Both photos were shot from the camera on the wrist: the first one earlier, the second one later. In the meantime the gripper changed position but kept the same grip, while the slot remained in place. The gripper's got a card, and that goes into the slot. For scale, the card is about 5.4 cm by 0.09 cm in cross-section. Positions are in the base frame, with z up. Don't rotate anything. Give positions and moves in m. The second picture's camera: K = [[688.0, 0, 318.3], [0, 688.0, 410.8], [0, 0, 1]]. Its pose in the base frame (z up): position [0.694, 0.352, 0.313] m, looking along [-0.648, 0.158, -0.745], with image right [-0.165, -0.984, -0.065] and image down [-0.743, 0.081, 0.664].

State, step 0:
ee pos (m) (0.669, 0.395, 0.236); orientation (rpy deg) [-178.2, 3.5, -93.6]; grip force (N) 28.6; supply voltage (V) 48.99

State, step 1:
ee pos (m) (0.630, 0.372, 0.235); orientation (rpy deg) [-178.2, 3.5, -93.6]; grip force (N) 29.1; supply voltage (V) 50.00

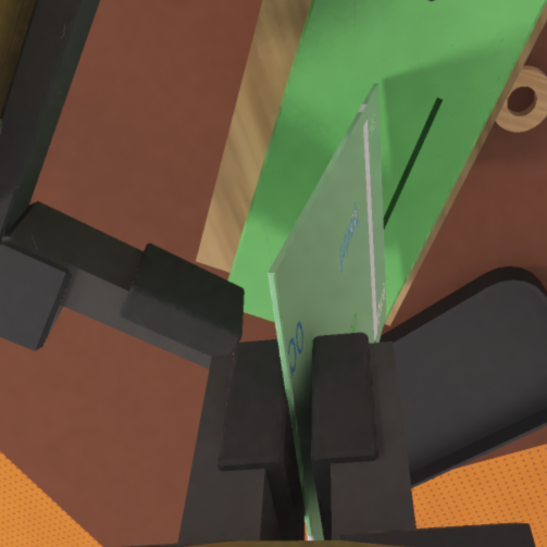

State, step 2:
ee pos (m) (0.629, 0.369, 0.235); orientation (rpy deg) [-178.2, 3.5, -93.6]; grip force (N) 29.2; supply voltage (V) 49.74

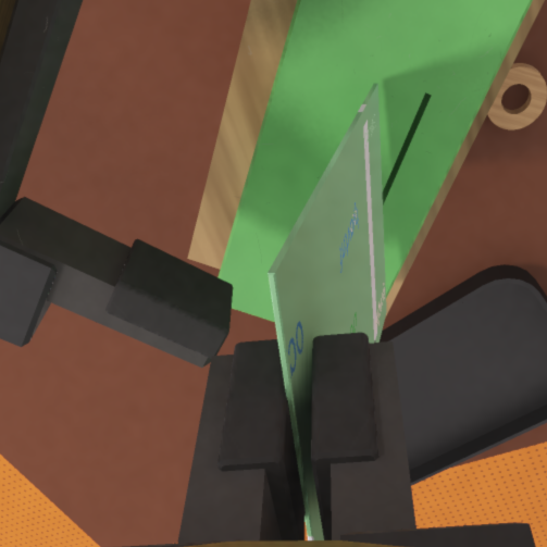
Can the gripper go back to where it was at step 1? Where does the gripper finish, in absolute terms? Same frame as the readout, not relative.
(0.630, 0.372, 0.235)
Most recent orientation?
[-178.2, 3.5, -93.6]
